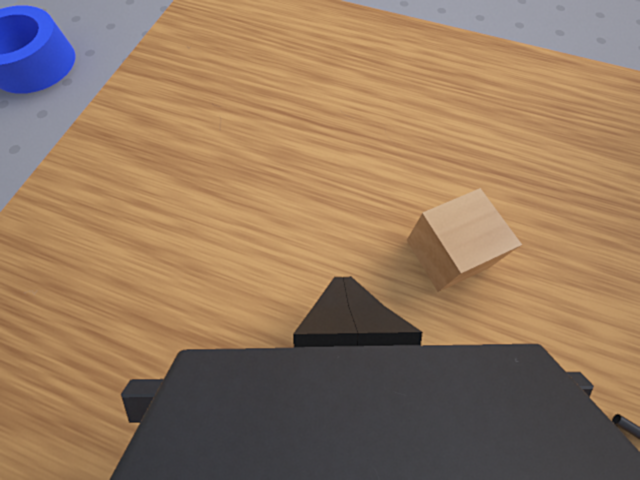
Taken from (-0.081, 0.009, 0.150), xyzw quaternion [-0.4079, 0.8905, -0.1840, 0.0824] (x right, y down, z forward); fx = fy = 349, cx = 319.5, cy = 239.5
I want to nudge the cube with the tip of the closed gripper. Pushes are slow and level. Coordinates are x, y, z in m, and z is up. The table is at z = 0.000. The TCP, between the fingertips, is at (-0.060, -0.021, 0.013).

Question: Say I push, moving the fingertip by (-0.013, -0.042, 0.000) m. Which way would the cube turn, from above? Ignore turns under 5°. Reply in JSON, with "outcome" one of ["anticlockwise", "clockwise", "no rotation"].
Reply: {"outcome": "no rotation"}

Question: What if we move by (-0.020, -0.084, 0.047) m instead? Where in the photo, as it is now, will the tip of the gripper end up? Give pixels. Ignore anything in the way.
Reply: (586, 136)

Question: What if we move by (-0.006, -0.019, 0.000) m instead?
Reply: (386, 276)

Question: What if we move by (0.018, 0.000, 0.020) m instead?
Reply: (313, 243)
